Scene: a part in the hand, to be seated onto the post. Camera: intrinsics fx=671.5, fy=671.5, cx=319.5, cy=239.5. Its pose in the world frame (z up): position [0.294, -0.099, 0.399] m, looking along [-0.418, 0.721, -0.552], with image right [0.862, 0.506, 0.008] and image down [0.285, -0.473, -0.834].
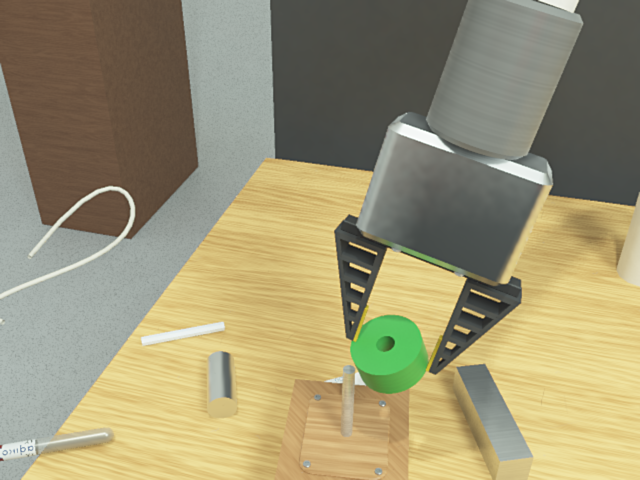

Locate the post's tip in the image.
(349, 369)
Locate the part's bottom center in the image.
(393, 363)
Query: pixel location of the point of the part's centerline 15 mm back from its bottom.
(387, 348)
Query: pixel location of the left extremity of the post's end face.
(342, 368)
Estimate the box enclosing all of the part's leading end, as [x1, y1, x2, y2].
[358, 334, 428, 394]
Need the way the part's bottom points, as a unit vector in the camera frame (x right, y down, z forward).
[0.30, 0.69, 0.66]
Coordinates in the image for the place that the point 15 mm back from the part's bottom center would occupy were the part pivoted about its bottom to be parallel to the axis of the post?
(395, 343)
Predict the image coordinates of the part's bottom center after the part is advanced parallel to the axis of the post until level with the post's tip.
(392, 372)
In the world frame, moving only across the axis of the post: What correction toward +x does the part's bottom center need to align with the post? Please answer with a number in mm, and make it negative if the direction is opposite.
-23
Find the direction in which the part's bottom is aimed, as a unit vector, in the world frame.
[0.18, 0.30, -0.94]
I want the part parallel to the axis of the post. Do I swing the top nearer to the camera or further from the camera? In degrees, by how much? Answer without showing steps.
further, 12 degrees
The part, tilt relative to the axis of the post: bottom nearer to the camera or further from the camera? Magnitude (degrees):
further, 12 degrees
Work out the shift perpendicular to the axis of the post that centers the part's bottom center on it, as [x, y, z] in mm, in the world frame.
[-23.1, -11.1, 0.0]
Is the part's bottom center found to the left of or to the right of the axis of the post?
right
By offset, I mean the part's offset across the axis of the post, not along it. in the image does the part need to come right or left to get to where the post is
left
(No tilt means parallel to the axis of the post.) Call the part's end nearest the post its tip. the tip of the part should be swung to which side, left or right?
left
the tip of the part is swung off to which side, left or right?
right
